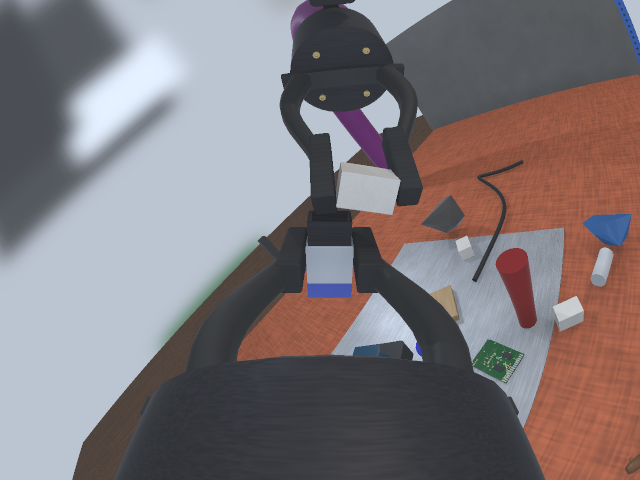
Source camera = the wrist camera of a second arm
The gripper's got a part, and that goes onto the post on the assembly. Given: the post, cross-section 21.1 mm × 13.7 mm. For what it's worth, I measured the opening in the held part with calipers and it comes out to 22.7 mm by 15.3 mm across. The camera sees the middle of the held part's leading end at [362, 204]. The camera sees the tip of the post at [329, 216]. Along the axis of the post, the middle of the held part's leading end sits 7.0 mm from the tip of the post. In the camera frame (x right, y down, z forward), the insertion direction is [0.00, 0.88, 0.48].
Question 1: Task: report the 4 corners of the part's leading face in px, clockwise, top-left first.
[335, 193], [384, 201], [392, 215], [336, 207]
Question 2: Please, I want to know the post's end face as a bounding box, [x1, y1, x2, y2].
[306, 210, 352, 221]
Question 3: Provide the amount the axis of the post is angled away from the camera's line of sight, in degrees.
66
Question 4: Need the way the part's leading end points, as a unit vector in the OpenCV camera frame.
[-0.14, 0.87, 0.48]
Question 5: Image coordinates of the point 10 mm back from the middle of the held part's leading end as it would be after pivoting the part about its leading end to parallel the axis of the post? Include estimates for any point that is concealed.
[363, 183]
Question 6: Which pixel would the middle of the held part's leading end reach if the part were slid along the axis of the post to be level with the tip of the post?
[361, 217]
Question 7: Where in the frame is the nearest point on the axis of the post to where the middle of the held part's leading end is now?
[329, 202]
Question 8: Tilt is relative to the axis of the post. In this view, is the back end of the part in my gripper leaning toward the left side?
No
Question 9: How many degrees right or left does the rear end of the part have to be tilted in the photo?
8° left.
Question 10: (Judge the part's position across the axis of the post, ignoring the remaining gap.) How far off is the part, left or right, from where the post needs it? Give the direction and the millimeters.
15.6 mm right
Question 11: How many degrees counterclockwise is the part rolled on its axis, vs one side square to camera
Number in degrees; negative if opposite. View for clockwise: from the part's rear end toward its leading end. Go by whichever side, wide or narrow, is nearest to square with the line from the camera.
10
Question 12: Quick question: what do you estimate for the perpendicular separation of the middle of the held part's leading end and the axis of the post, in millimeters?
15.6
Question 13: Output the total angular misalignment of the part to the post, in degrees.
8
